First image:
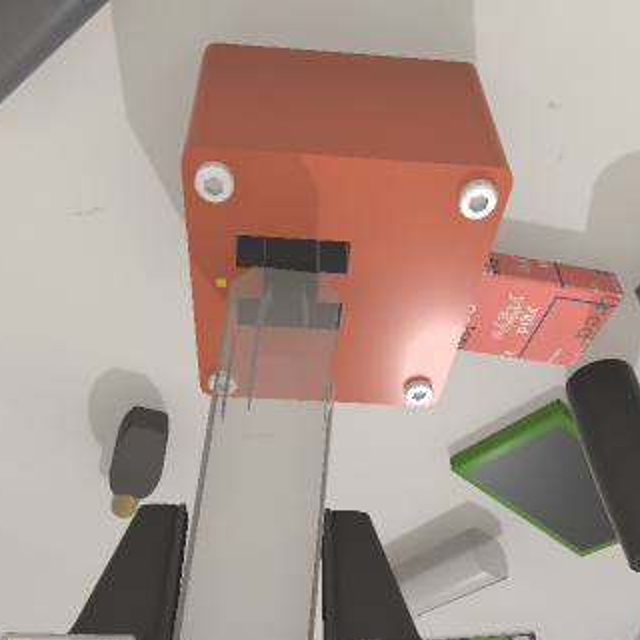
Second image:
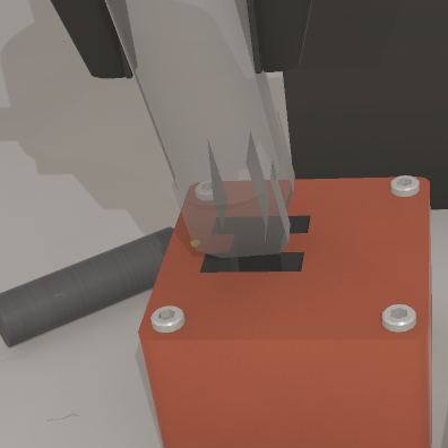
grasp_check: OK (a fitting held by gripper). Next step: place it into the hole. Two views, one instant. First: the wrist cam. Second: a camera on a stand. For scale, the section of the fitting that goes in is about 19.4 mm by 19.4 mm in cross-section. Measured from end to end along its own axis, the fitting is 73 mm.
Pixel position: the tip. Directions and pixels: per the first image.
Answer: (287, 291)
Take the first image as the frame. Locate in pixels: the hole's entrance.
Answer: (290, 285)
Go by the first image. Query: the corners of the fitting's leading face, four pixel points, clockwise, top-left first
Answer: (254, 266), (322, 273), (317, 314), (255, 307)
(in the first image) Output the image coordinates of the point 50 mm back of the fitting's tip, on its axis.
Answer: (256, 539)
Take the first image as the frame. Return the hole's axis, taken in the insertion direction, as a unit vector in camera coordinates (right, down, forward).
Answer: [0.00, -0.81, 0.58]
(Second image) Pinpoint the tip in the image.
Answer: (253, 233)
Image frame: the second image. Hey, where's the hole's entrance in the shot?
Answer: (256, 243)
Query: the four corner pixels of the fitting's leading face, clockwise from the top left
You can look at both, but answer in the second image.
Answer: (227, 214), (284, 209), (279, 253), (221, 258)
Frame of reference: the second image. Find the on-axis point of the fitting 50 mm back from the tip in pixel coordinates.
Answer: (193, 47)
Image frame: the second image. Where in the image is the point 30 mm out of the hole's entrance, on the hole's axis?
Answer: (240, 117)
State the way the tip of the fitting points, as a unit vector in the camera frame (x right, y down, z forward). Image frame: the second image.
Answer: [0.19, 0.64, 0.75]
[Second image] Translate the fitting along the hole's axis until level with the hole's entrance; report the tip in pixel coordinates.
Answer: (254, 242)
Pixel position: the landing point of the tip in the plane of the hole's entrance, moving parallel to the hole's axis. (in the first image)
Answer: (287, 283)
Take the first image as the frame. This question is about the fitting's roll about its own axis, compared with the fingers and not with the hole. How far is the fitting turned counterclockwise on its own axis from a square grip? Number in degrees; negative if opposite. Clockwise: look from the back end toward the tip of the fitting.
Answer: 1
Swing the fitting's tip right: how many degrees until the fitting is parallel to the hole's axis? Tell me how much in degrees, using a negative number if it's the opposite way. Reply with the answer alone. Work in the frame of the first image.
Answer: -5
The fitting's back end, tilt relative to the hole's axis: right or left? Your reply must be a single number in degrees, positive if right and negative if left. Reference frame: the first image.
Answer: -5
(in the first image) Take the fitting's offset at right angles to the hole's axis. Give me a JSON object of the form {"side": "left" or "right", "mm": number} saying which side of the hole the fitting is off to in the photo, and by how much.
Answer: {"side": "left", "mm": 1}
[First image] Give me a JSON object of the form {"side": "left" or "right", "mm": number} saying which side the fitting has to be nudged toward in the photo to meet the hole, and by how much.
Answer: {"side": "right", "mm": 1}
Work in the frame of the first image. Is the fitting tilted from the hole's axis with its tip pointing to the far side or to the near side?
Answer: near side
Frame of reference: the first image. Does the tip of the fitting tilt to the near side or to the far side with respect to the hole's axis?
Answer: near side
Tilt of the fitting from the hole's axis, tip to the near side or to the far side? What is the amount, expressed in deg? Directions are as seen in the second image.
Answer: far side, 14°
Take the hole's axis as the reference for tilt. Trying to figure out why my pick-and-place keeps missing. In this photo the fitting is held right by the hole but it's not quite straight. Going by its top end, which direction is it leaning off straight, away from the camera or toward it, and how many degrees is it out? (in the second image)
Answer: Toward the camera, 14°
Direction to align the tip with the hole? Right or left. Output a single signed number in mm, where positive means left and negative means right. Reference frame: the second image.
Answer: -1
